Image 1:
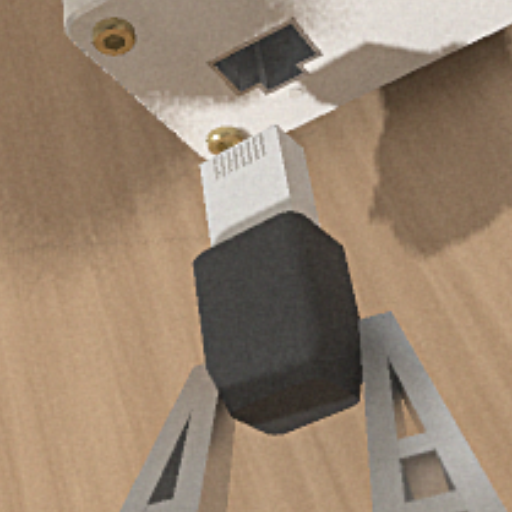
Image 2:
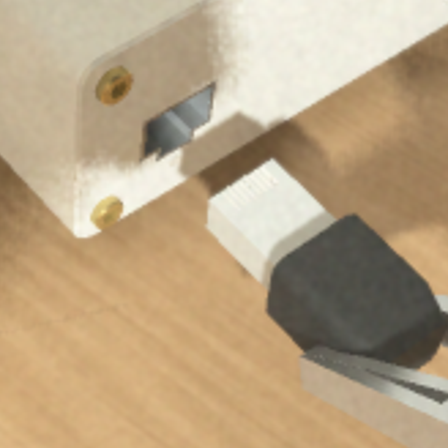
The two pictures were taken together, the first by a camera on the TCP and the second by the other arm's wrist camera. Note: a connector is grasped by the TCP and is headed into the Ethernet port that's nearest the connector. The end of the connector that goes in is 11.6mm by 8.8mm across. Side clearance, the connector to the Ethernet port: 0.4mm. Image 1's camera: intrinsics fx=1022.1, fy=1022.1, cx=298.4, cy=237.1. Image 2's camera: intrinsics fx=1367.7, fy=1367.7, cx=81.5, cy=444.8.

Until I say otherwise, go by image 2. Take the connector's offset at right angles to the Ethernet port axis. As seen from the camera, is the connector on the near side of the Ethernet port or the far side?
near

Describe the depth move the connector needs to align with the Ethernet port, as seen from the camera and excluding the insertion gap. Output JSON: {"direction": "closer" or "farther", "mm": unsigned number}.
{"direction": "farther", "mm": 4.2}

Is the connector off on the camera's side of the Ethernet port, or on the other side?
the camera's side

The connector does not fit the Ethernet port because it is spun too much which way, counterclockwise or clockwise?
counterclockwise
